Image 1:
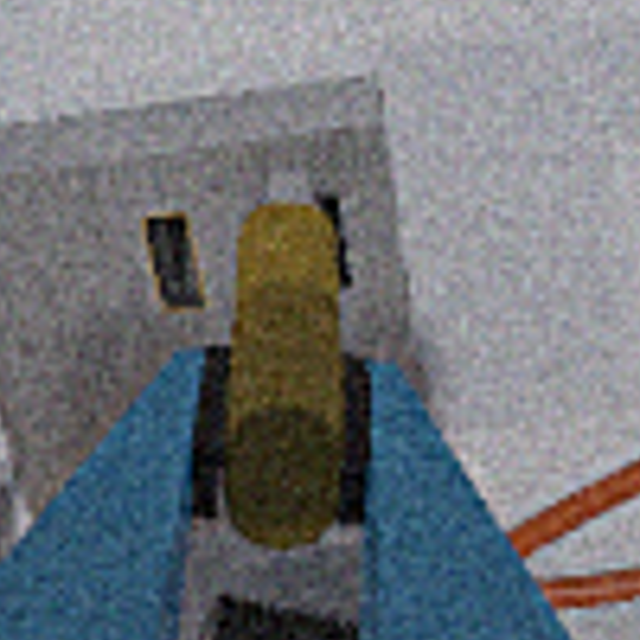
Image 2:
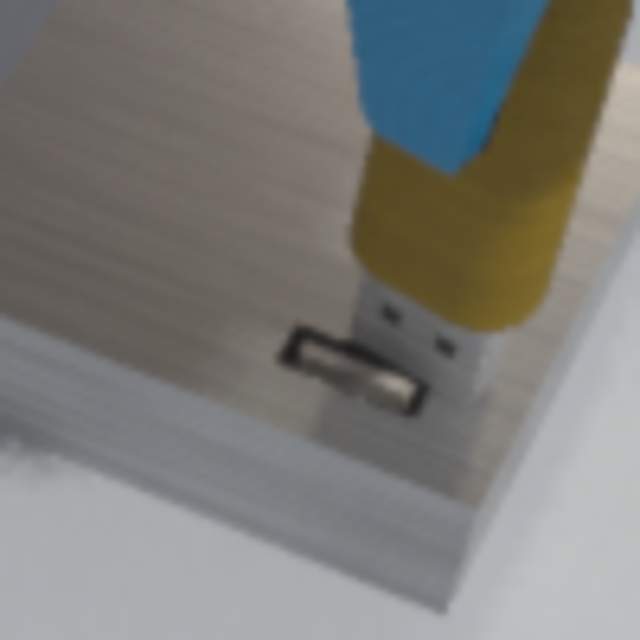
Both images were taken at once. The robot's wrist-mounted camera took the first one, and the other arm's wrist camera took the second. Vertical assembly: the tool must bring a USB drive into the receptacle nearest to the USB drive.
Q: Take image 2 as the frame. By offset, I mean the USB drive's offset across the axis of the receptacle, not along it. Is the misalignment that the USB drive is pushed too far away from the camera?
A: Yes
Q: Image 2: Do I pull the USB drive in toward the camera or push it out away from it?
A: Pull it in toward the camera, 2.9 mm.
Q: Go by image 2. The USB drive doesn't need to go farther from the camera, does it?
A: No, it doesn't.
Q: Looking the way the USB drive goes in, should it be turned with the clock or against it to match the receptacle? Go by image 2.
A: Against it
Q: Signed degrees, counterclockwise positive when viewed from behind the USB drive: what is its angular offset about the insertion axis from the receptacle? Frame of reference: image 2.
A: -12
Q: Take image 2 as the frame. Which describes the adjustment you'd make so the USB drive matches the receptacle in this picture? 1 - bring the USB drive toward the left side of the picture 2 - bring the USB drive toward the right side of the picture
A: 1
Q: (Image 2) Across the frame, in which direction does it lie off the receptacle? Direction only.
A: right
